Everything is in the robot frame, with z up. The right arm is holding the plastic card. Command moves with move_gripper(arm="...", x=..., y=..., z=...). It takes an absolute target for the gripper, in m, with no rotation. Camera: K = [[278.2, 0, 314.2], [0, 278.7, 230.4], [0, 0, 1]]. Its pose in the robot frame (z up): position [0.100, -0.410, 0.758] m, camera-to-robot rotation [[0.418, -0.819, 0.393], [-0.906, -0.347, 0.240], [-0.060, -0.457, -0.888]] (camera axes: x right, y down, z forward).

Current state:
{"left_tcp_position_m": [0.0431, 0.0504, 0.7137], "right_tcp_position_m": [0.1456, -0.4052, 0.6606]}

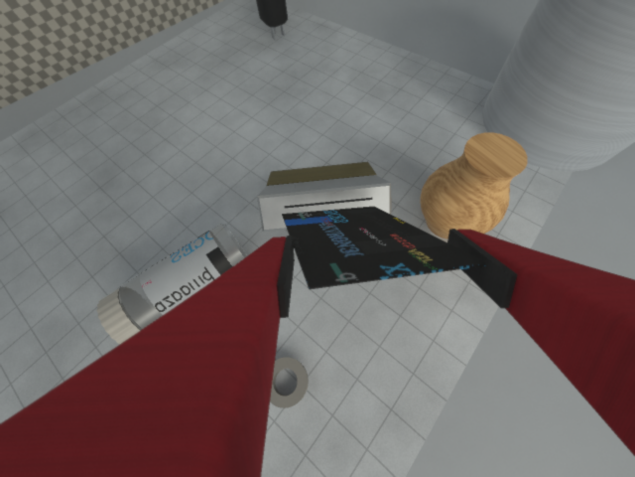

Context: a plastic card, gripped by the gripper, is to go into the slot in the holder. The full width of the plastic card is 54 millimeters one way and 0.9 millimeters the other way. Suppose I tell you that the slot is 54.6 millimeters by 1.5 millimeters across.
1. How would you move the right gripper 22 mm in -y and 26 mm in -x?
move_gripper(arm="right", x=0.1196, y=-0.4272, z=0.6606)

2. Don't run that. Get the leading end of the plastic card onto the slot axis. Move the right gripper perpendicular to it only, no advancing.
move_gripper(arm="right", x=0.1467, y=-0.4050, z=0.6616)
